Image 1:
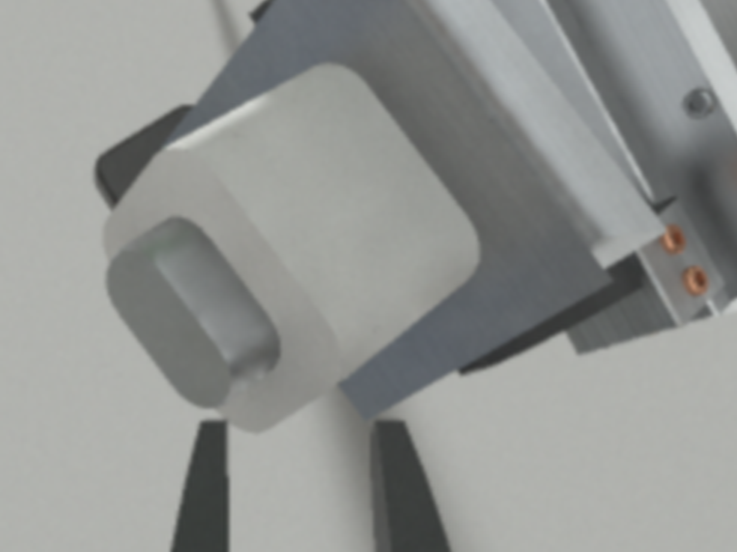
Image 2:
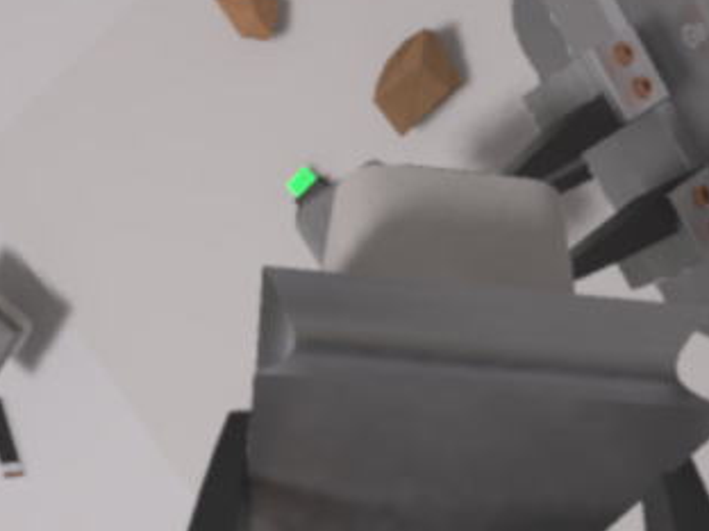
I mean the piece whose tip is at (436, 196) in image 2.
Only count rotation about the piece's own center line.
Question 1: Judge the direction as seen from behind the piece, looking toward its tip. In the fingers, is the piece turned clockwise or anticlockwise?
clockwise
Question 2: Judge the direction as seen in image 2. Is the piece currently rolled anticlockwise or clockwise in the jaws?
clockwise
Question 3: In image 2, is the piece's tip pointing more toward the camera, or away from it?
away
